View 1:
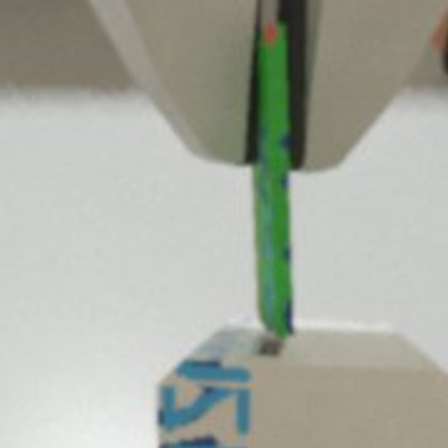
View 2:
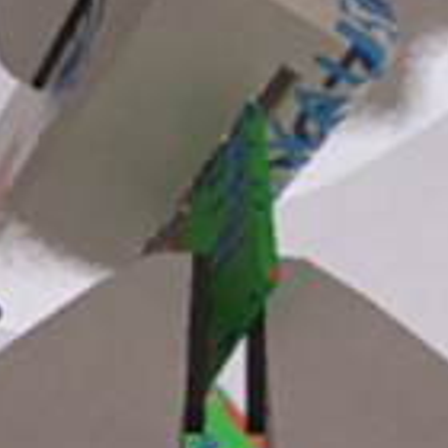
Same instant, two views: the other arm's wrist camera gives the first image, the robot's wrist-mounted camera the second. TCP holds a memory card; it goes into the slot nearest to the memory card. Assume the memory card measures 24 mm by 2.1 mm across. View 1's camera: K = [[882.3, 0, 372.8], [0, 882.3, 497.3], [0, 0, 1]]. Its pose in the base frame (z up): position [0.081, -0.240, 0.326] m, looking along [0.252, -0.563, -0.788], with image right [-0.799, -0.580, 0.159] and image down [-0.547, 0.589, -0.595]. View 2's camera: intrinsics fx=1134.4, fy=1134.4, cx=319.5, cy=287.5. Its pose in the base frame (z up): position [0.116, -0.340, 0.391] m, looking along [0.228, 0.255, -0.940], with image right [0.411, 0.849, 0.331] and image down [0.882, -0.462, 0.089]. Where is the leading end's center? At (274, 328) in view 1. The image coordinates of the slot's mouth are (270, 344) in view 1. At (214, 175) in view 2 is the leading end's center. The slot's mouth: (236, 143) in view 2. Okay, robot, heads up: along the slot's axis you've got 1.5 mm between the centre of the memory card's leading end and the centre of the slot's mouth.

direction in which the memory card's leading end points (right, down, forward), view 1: [0.01, 0.96, 0.26]
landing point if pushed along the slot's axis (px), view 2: (214, 168)
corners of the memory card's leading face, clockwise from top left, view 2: (246, 100), (262, 105), (185, 243), (171, 239)
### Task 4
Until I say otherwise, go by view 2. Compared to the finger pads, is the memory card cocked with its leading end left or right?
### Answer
left
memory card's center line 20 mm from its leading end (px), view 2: (219, 279)
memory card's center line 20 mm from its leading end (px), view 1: (268, 159)
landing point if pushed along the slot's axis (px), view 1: (273, 341)
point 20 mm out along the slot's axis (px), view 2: (236, 241)
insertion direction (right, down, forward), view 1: [-0.05, 0.96, 0.26]
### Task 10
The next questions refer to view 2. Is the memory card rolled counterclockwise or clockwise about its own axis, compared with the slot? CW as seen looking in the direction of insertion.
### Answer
counterclockwise
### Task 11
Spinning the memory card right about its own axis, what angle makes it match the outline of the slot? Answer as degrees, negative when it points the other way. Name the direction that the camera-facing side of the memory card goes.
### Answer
8
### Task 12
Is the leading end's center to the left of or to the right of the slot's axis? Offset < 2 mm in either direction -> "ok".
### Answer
left
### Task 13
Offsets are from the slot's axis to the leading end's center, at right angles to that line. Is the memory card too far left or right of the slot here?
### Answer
left
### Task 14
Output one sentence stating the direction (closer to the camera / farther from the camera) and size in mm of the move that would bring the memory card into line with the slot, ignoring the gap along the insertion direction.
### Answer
Move it 4 mm closer to the camera.
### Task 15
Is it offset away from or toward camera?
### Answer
Away
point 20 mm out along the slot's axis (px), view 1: (273, 169)
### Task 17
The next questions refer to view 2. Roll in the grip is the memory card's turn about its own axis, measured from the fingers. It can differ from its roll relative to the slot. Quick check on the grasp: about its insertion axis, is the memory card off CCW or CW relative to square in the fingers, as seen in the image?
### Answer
CW
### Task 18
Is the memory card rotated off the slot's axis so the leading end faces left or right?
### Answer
left
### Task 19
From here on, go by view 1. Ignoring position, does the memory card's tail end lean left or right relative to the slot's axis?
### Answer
left
